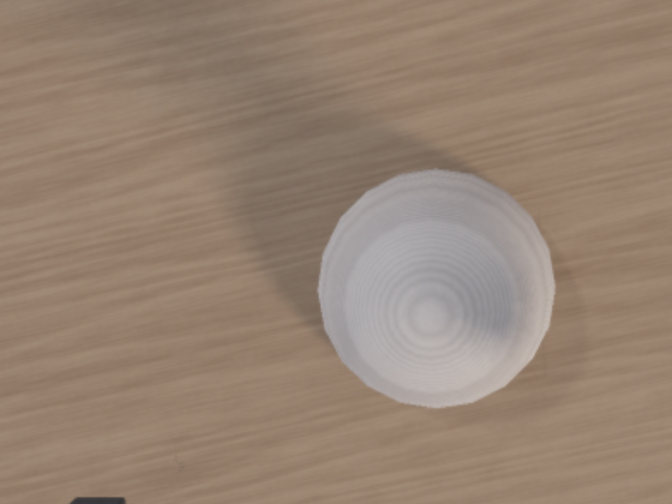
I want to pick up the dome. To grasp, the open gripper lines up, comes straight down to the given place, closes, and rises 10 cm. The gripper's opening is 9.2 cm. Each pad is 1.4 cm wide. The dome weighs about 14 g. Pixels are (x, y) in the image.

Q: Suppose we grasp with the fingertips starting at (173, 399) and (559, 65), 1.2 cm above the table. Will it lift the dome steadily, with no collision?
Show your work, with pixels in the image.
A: Way in: clear.
The fingers overlap it by 0.8 cm from their tips.
They meet a corner or a slope.
That's too steep for friction to hold.
Answer: No
